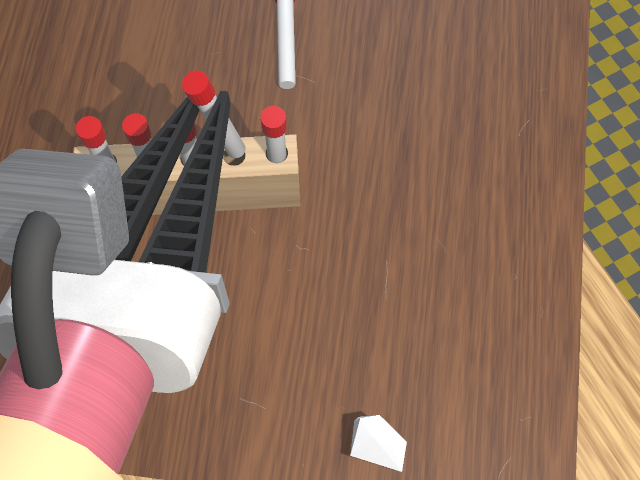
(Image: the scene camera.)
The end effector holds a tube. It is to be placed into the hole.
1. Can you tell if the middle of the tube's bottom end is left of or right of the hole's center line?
right
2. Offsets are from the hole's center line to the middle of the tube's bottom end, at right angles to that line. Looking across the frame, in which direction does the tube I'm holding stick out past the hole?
To the right.
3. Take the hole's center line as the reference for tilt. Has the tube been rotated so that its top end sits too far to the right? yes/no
no
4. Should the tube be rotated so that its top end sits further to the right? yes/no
yes
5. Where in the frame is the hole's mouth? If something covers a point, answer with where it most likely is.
(234, 155)
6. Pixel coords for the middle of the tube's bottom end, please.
(236, 150)
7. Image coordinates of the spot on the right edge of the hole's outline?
(245, 153)
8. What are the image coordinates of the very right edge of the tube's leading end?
(245, 147)
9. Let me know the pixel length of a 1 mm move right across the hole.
1.7
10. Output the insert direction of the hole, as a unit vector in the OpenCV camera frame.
[0.00, 0.36, 0.93]
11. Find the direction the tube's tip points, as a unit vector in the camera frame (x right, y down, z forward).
[0.18, 0.34, 0.92]
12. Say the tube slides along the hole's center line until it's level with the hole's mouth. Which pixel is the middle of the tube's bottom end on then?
(237, 155)
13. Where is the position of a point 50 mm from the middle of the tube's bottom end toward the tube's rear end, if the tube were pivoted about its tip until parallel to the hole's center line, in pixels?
(228, 106)
